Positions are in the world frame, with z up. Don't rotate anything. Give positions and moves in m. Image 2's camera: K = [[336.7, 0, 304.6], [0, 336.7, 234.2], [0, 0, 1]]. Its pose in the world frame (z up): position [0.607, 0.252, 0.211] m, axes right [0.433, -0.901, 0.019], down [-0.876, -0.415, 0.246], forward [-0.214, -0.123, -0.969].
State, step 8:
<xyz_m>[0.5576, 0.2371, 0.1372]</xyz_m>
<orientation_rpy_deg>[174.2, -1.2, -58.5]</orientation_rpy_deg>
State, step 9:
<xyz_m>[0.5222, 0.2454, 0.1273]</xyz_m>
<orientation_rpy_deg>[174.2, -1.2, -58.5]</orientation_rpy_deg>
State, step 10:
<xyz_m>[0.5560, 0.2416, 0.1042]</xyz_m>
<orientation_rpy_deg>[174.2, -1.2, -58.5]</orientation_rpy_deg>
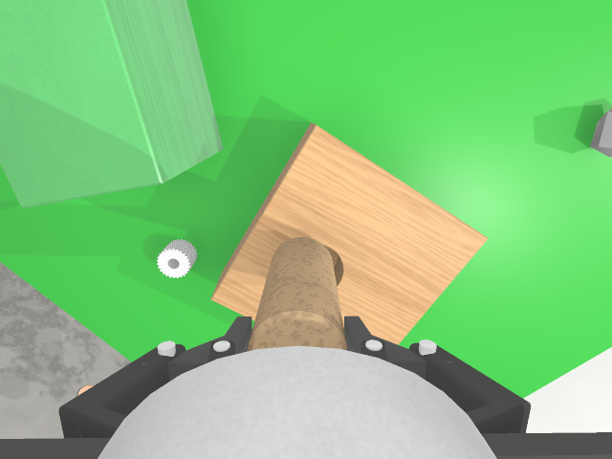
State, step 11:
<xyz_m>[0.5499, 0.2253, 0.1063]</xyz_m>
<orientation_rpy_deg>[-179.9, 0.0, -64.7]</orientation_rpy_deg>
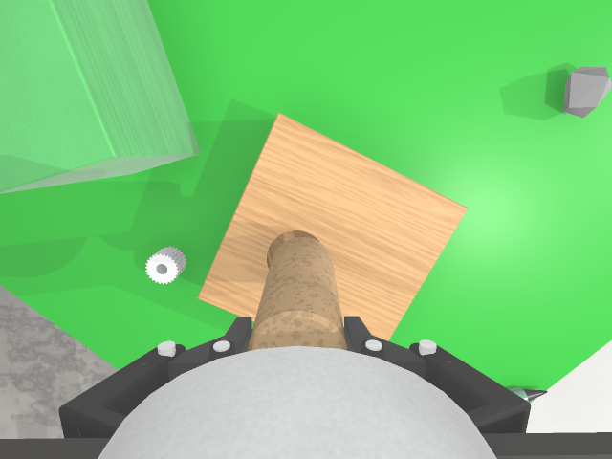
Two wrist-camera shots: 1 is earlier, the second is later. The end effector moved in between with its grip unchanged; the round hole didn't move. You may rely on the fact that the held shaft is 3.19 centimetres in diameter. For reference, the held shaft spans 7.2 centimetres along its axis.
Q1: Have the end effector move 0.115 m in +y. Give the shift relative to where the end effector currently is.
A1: [0.0000, 0.1150, 0.0000]
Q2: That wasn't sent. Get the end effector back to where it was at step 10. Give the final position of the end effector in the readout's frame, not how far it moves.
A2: [0.5560, 0.2416, 0.1042]
